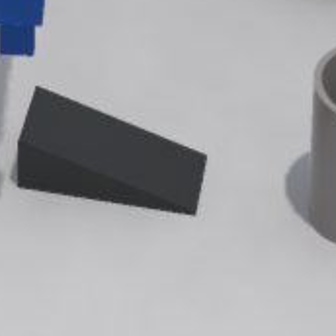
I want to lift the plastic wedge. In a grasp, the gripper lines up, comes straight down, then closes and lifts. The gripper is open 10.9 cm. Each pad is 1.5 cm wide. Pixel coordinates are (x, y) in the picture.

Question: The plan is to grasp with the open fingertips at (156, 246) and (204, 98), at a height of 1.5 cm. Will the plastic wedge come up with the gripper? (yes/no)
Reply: no
